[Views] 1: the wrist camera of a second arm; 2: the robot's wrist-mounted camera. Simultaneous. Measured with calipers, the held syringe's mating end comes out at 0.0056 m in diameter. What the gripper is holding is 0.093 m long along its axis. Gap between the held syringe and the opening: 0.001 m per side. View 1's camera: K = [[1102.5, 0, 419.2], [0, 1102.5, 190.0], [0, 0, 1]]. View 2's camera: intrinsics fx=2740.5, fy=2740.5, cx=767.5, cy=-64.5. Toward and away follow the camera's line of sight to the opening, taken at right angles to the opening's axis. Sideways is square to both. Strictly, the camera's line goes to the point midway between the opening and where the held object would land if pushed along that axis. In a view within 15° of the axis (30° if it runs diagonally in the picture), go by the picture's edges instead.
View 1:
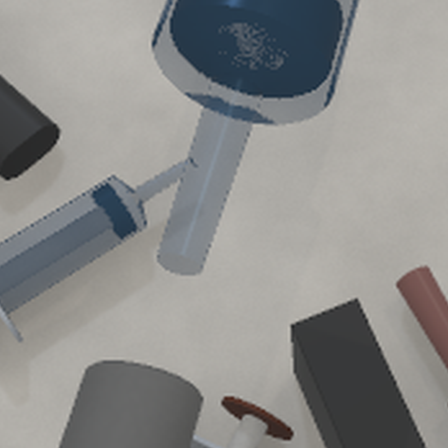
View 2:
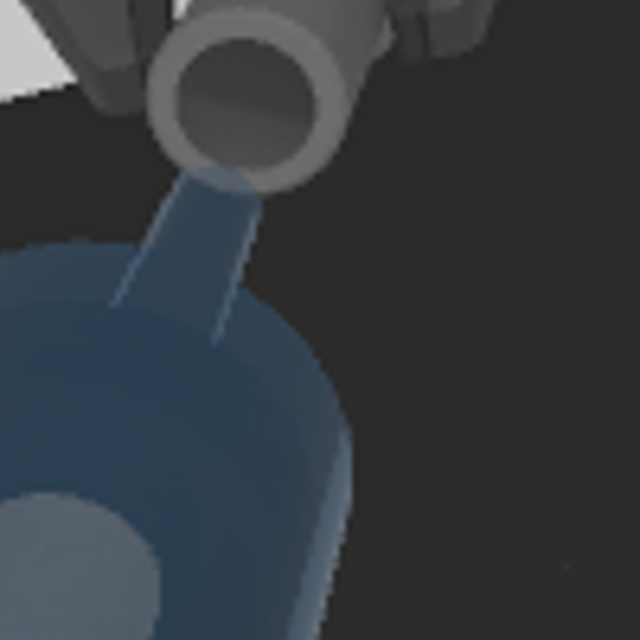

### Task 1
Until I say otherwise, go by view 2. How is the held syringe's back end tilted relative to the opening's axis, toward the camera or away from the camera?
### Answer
away
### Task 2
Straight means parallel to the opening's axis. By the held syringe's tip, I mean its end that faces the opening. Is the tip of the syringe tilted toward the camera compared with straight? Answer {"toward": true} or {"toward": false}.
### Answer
{"toward": true}
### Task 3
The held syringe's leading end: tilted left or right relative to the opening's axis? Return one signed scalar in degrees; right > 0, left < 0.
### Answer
-1
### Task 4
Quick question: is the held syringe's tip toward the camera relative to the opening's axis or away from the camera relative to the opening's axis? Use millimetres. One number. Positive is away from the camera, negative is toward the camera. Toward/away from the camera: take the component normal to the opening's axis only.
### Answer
0.2
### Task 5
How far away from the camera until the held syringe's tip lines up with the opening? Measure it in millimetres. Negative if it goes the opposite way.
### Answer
-0.2
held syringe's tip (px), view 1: (179, 264)
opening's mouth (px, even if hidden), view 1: (145, 382)
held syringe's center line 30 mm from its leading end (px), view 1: (256, 31)
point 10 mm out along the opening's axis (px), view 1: (176, 284)
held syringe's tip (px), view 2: (214, 205)
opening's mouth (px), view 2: (245, 105)
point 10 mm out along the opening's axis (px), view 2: (210, 177)
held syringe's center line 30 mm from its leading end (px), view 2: (76, 534)
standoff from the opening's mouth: 12.3 mm
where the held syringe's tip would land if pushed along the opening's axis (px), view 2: (257, 114)
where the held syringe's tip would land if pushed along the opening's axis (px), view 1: (141, 383)
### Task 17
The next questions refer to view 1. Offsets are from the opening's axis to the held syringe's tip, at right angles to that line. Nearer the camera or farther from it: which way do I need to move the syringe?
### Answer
Nearer the camera.
